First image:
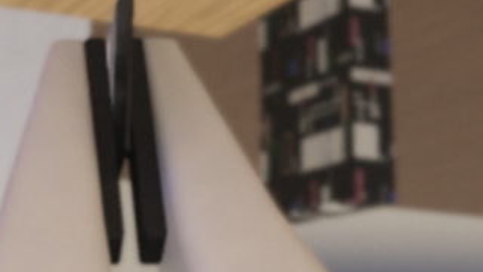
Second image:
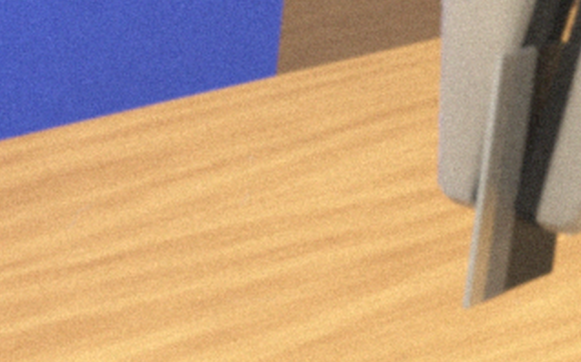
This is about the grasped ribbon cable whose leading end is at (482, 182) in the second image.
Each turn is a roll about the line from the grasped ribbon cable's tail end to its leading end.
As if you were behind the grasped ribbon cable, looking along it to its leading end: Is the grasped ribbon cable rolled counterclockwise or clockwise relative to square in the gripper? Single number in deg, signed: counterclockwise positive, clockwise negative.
-5
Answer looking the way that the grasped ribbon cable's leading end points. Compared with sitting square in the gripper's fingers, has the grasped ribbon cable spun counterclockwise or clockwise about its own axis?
clockwise
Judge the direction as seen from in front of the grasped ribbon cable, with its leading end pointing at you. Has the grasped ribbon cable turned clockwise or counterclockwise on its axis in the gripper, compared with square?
counterclockwise
